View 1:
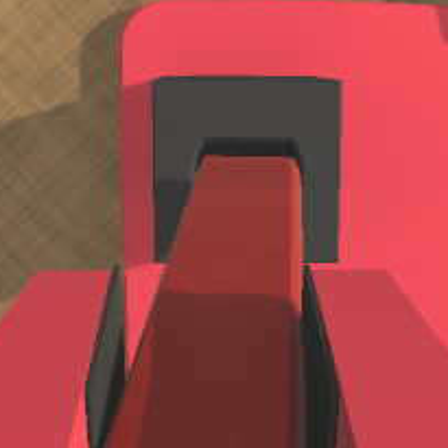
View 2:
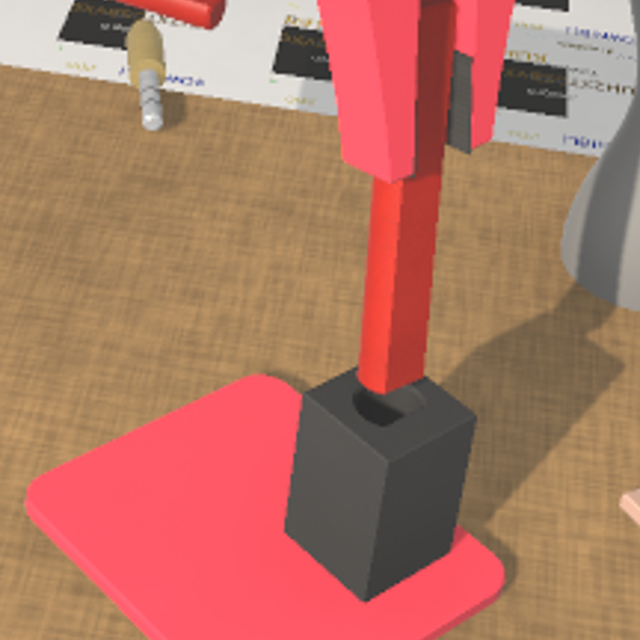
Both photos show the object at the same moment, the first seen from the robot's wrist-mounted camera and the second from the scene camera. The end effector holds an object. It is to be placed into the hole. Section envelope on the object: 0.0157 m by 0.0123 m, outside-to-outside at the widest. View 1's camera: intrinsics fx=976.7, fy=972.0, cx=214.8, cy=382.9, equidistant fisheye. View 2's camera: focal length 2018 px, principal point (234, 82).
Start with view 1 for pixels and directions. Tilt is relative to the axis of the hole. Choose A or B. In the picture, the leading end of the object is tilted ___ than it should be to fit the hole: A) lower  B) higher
B

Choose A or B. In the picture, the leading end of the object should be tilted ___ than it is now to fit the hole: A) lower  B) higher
A

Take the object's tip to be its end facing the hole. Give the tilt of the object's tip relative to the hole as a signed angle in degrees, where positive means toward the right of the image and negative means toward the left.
+4.6°

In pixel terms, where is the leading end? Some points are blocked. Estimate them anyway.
(248, 183)

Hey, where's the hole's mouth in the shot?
(247, 172)

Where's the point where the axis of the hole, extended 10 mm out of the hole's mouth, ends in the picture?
(249, 180)

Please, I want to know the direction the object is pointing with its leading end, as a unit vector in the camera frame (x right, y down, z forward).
[0.08, -0.47, 0.88]

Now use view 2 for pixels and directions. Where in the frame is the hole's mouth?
(390, 403)

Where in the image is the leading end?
(390, 381)

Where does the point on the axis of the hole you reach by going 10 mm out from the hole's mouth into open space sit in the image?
(395, 370)

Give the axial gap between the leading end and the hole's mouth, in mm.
6 mm

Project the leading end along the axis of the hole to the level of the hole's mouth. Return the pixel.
(387, 401)

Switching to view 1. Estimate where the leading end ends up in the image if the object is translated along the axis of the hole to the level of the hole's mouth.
(247, 178)

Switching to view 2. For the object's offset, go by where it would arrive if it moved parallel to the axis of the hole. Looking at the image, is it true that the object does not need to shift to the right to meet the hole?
No

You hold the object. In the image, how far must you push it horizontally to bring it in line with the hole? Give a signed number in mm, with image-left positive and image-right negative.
-1 mm
